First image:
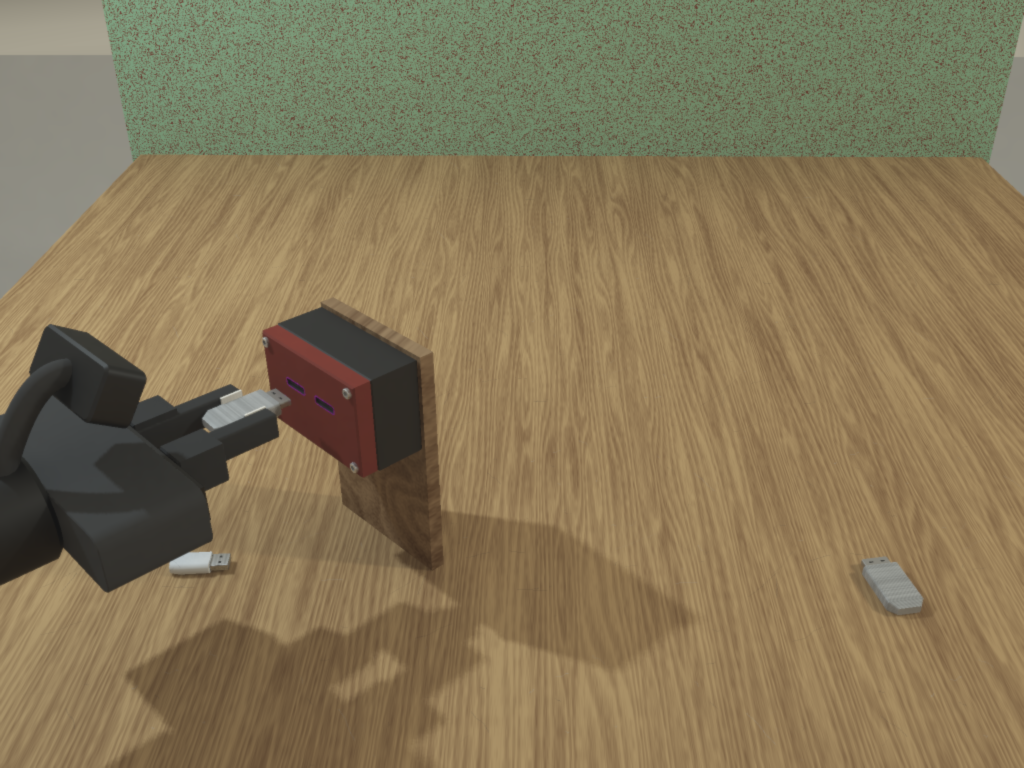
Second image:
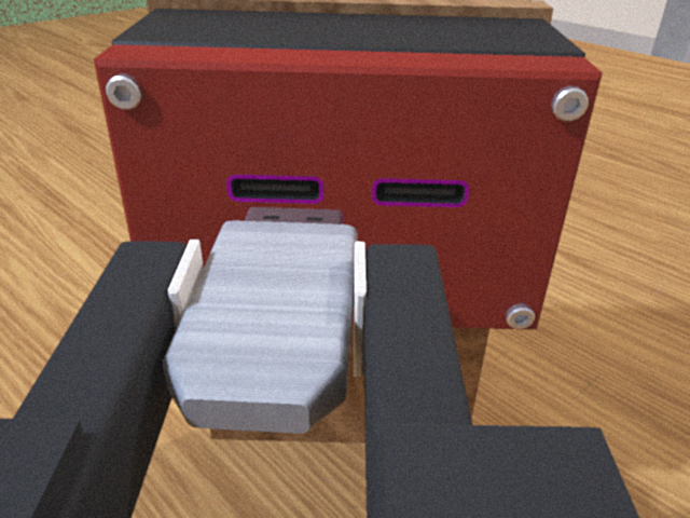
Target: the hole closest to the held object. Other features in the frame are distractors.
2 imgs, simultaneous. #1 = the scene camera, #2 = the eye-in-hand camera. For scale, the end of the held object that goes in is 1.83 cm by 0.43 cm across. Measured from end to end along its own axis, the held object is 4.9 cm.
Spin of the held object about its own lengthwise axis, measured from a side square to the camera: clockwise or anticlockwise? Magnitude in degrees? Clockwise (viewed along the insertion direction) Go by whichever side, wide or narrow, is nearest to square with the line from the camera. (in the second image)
14.4° anticlockwise

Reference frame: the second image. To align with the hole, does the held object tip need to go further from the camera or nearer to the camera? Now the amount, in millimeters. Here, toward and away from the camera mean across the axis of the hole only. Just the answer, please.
1 mm further

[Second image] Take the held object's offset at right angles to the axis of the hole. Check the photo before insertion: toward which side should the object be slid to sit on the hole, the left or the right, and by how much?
The left, 5 mm

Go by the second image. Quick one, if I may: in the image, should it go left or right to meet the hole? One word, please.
left

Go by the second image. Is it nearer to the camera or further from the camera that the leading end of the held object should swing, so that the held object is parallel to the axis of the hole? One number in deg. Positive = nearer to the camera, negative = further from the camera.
-1.3
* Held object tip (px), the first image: [283, 396]
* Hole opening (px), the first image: [295, 386]
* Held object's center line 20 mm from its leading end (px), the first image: [253, 408]
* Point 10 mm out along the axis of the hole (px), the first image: [281, 392]
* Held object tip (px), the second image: [296, 217]
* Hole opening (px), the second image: [275, 189]
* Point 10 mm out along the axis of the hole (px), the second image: [269, 212]
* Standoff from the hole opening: 12 mm
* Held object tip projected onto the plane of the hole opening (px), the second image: [300, 188]
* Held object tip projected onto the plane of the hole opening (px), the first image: [300, 389]
